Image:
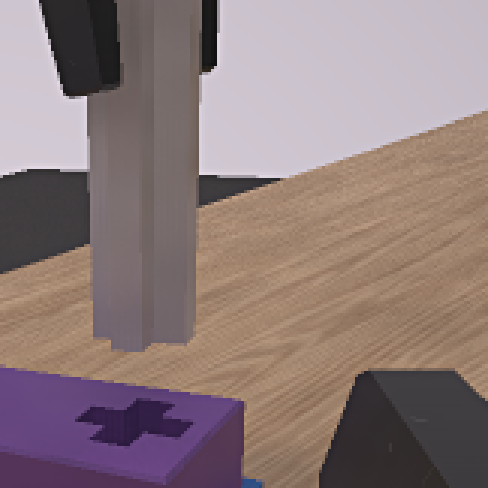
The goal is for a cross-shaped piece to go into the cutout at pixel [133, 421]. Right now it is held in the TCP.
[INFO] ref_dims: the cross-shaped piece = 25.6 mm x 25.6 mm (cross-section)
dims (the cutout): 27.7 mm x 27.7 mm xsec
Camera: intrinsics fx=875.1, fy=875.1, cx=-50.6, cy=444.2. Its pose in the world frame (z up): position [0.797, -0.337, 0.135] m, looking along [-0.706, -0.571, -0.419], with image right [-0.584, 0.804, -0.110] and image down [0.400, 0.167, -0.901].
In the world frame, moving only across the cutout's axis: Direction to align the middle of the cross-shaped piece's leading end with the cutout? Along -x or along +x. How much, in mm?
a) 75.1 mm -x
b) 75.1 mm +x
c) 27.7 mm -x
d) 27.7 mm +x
d

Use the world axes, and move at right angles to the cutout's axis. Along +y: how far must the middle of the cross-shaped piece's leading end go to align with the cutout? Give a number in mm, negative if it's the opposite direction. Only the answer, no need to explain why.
9.8

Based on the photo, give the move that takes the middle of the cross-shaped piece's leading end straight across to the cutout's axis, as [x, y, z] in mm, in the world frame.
[27.7, 9.8, 0.0]

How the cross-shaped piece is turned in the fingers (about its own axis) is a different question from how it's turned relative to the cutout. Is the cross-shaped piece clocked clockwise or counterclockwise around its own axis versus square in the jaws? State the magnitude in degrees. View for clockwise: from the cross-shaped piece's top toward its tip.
counterclockwise, 23.5 degrees

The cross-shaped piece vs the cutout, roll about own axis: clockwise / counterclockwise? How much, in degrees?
counterclockwise, 4.7 degrees

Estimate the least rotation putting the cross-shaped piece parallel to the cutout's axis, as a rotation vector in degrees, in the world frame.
[0, 2, 0]

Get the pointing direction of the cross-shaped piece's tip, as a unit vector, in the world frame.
[0.03, 0.00, -1.00]

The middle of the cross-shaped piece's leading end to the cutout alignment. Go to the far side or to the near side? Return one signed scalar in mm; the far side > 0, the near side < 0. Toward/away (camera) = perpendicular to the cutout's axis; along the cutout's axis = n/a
-29.2

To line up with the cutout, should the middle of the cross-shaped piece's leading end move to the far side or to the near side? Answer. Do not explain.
near side

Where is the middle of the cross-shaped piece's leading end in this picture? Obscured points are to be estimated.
(143, 337)

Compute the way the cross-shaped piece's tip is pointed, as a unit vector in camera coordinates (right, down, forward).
[0.09, 0.91, 0.40]

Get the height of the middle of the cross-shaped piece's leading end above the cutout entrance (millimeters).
11.7 mm

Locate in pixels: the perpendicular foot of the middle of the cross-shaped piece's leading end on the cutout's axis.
(132, 377)

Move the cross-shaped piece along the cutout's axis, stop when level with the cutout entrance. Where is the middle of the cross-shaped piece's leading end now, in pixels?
(144, 377)

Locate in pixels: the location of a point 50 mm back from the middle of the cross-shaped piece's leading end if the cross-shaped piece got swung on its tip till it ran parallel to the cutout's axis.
(139, 145)

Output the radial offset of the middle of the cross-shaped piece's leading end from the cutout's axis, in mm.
29.4 mm

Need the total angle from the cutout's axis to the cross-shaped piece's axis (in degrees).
1.6 degrees
